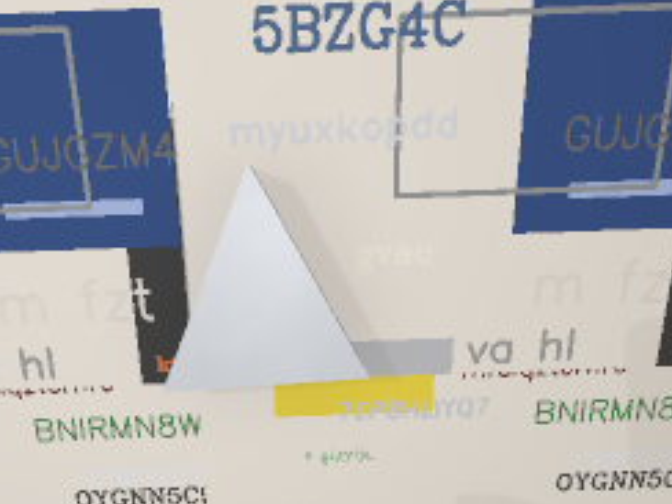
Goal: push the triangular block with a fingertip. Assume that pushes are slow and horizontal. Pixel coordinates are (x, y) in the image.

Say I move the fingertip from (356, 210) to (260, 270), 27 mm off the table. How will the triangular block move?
It slides, and turns counterclockwise by about 25° (seen from above).
